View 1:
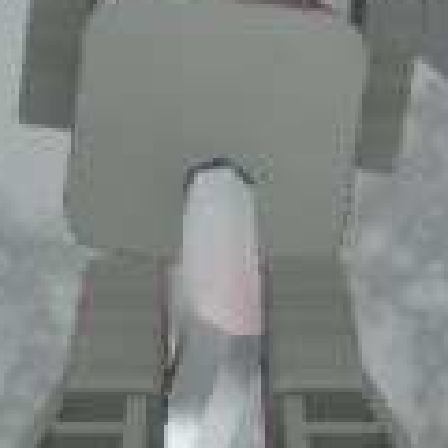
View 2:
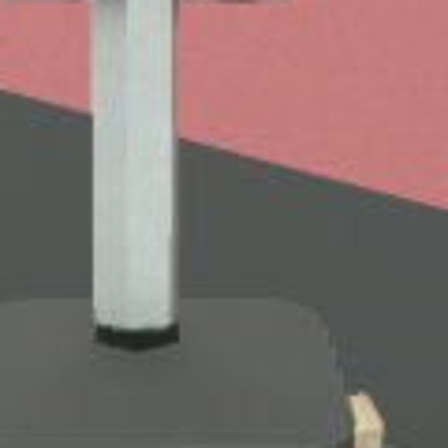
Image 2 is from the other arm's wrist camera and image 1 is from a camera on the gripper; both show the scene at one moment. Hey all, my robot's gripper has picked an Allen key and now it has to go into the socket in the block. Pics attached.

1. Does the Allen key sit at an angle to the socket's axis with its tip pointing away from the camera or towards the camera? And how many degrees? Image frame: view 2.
12° towards
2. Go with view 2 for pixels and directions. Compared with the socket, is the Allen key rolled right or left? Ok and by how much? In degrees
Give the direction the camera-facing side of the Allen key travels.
10° left
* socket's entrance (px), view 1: [217, 193]
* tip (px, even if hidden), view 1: [218, 195]
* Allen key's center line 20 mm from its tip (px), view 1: [218, 268]
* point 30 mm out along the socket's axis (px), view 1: [225, 254]
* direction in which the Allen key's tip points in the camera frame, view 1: [0.00, -0.33, 0.94]
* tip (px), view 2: [136, 324]
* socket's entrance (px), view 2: [137, 332]
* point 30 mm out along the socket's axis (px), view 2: [136, 28]
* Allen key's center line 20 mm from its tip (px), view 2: [135, 120]
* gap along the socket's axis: 0.8 mm
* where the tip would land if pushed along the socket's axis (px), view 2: [136, 332]
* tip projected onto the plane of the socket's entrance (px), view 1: [218, 194]
